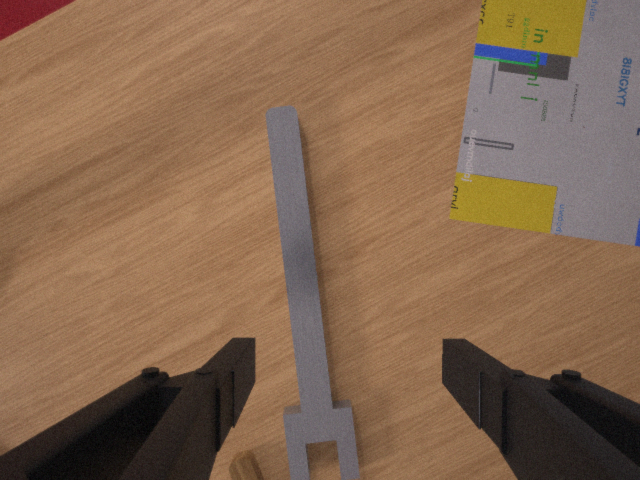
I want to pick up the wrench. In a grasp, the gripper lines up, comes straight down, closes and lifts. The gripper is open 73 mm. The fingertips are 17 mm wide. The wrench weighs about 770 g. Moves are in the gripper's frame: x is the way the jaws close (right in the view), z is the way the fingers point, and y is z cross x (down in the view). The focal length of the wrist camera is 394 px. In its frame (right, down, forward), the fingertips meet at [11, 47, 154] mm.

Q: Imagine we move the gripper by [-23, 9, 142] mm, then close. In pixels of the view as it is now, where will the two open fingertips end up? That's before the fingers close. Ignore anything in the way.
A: [257, 311] and [354, 311]

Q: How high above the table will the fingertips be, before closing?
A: 6 mm

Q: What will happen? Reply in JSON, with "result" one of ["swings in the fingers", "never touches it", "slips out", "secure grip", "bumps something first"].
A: {"result": "secure grip"}

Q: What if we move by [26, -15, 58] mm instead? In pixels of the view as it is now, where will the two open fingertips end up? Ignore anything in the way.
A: [321, 298] and [457, 298]

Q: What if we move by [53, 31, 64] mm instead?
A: [371, 379] and [503, 380]

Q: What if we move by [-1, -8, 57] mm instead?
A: [271, 310] and [408, 311]

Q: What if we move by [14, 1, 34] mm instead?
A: [297, 338] and [450, 339]

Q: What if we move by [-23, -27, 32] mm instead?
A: [219, 280] and [373, 281]

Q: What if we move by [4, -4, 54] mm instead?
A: [280, 318] and [418, 319]

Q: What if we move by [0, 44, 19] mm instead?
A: [262, 444] and [428, 445]

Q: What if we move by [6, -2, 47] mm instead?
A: [283, 326] and [426, 326]
